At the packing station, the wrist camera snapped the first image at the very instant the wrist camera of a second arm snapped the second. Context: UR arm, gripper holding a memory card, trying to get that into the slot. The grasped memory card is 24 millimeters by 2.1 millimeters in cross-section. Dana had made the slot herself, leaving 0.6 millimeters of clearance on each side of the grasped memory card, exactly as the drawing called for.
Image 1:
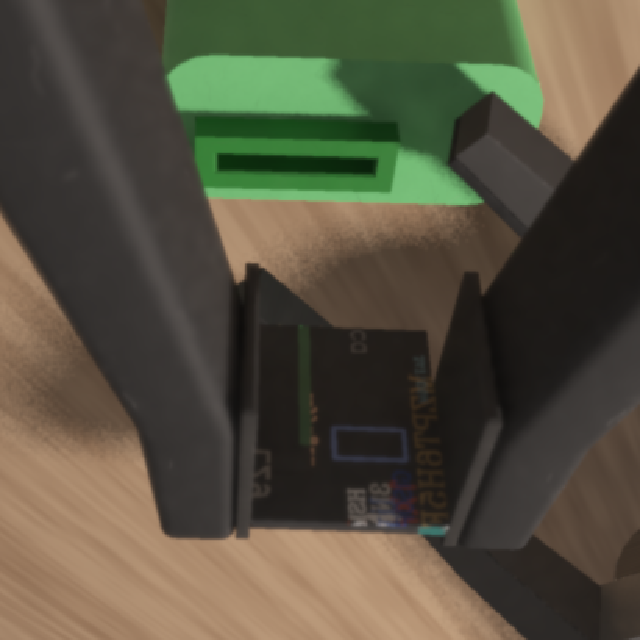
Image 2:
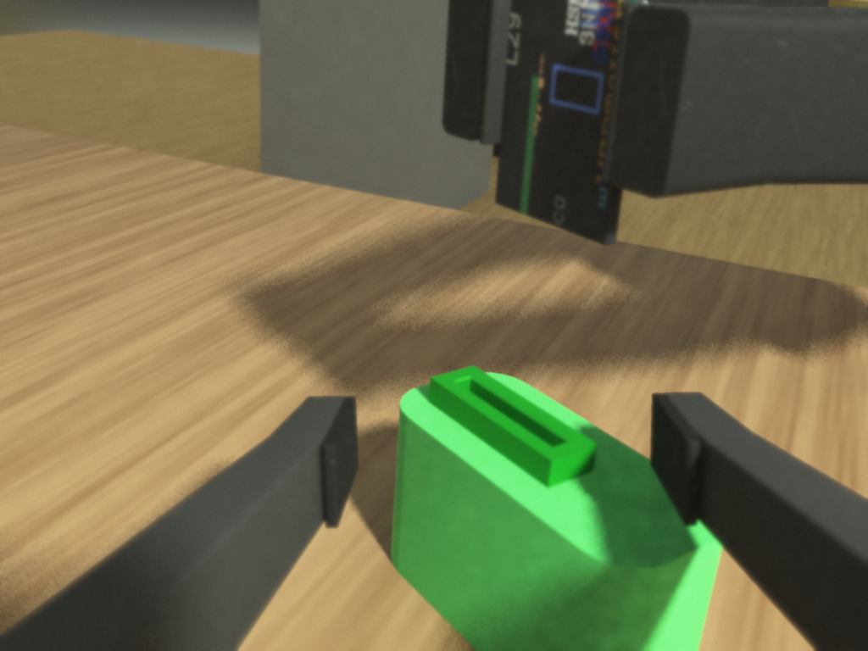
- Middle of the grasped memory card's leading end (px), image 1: (340, 331)
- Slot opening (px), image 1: (295, 165)
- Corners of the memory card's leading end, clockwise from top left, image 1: (254, 323), (426, 329), (424, 339), (254, 333)
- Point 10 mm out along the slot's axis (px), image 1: (297, 208)
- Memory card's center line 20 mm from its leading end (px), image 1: (345, 448)
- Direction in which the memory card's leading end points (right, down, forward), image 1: [0.01, -0.81, 0.59]
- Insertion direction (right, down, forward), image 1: [0.00, -0.81, 0.59]
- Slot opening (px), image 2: (509, 408)
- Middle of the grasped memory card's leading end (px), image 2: (551, 222)
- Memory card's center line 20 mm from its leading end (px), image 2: (566, 85)
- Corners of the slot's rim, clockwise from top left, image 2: (456, 380), (470, 376), (568, 440), (552, 445)
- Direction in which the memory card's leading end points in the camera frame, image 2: [-0.05, 0.92, 0.39]
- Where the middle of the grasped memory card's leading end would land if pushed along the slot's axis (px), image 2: (526, 423)
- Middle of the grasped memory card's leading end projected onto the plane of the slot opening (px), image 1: (329, 170)

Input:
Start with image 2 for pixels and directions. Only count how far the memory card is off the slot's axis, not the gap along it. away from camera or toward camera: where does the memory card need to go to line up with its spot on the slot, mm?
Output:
away from camera, 4.4 mm

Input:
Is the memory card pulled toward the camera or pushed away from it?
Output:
pulled

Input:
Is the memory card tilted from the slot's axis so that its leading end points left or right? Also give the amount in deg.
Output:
1° right

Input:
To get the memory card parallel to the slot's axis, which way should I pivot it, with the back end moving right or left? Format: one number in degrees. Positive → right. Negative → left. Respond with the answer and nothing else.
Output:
+1
